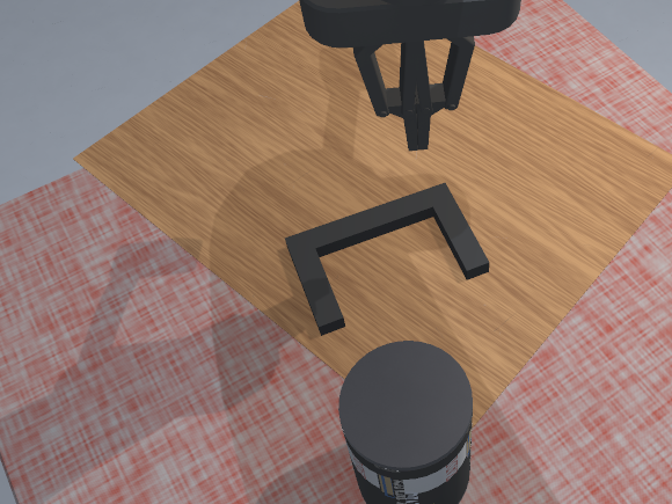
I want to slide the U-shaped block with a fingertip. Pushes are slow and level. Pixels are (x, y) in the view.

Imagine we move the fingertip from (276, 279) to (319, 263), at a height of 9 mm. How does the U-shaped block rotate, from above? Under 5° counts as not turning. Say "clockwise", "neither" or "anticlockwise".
neither
